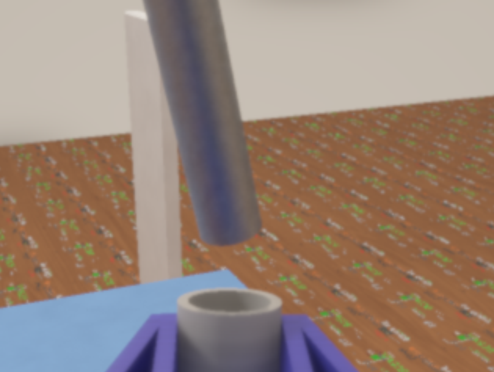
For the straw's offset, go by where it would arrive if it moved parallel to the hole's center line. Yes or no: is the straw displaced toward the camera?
No
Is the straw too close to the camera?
No.
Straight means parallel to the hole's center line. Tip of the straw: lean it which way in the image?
Left
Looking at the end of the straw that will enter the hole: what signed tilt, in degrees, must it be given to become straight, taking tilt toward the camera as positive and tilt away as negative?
20°
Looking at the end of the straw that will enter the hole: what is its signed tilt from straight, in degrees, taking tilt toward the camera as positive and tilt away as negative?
-20°
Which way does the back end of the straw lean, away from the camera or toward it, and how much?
Toward the camera, 20 degrees.
